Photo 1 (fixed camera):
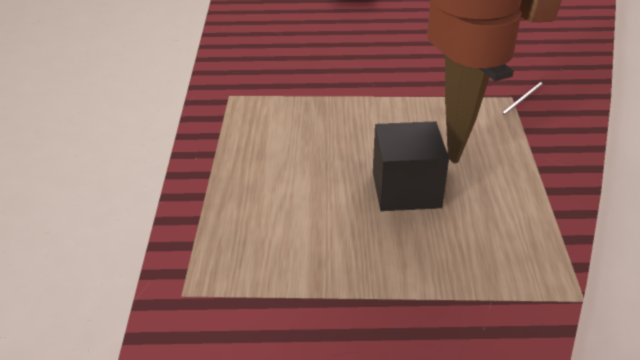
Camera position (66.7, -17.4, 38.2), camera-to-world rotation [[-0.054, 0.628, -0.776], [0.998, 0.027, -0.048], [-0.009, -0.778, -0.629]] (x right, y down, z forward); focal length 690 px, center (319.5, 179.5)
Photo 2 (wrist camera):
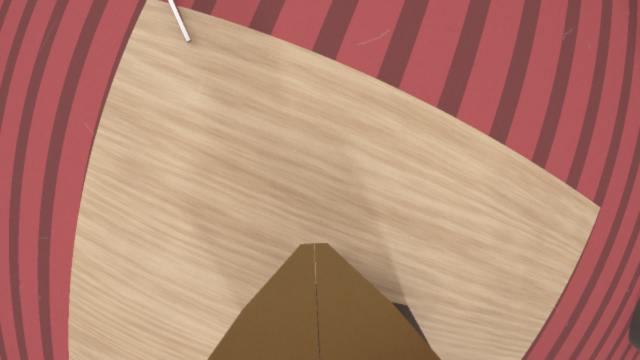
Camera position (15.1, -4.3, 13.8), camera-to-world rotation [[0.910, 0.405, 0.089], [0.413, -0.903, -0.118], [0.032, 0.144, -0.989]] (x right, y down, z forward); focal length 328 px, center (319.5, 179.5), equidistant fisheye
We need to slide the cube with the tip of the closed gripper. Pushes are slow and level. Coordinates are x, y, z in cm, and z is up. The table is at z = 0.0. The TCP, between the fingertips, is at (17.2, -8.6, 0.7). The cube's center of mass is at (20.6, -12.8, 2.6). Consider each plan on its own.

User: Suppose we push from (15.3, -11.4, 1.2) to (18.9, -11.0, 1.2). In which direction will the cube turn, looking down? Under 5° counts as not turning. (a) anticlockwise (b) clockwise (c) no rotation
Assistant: b

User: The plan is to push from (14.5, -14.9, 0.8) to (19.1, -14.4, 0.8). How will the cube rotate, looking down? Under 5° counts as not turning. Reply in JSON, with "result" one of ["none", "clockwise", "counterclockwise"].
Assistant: {"result": "counterclockwise"}

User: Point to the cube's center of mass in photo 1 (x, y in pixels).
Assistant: (408, 165)

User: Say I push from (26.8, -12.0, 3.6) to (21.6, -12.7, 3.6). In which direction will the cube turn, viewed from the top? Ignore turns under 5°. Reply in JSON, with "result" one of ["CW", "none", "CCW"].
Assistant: {"result": "none"}

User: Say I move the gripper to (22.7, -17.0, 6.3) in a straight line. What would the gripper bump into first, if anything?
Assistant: The cube

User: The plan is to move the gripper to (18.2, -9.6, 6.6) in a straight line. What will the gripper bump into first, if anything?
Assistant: Nothing

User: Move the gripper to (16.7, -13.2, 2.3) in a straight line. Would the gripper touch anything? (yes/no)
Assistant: yes
